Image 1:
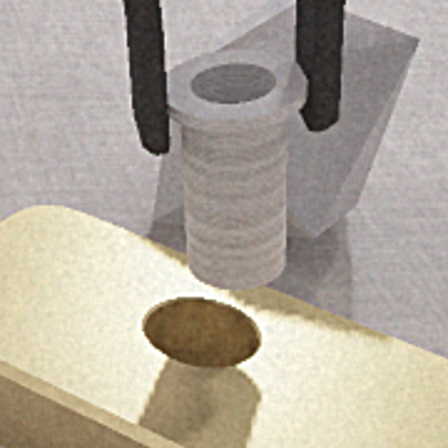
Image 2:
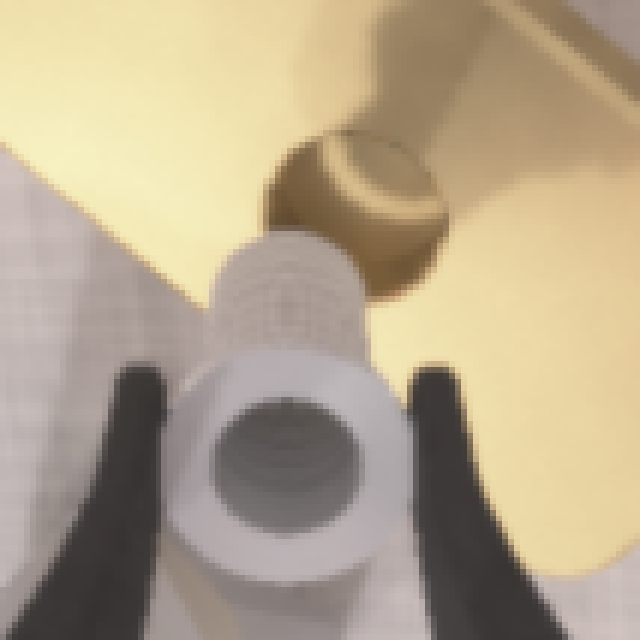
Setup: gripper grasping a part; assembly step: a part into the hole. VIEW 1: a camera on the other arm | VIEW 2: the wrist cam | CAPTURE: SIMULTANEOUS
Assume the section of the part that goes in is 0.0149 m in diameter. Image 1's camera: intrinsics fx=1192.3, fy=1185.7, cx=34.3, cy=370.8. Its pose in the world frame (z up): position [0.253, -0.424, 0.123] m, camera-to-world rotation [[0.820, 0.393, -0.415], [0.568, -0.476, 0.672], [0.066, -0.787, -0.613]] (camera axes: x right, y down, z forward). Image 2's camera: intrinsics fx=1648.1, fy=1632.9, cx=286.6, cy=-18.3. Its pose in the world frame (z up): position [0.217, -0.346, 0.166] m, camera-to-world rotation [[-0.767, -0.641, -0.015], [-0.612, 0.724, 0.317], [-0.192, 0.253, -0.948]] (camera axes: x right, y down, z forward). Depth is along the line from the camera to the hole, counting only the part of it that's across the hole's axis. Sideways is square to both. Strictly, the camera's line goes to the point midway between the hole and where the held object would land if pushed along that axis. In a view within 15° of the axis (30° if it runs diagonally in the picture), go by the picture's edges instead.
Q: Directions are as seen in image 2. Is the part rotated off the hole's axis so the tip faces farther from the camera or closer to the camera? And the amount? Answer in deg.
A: Farther, 6°

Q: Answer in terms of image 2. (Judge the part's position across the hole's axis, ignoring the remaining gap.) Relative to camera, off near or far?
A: Far

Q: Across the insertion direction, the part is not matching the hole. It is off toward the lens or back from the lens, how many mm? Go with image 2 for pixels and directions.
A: Back from the lens, 6.2 mm.

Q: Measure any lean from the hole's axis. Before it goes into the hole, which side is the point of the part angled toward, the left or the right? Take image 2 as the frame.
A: It's angled toward the left.

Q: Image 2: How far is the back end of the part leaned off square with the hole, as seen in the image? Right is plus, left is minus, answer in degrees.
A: 10°
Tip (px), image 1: (236, 261)
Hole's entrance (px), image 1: (202, 330)
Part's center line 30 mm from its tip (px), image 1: (233, 86)
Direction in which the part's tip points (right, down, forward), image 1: [0.12, 0.75, 0.65]
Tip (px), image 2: (287, 304)
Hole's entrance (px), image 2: (352, 220)
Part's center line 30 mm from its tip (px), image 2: (287, 464)
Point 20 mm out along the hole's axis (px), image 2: (317, 308)
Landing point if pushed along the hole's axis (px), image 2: (306, 261)
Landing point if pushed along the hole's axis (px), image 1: (225, 313)

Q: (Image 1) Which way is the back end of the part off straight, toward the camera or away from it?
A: Toward the camera, by 5°.

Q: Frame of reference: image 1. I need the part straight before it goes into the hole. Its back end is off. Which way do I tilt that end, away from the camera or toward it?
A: Away from the camera.
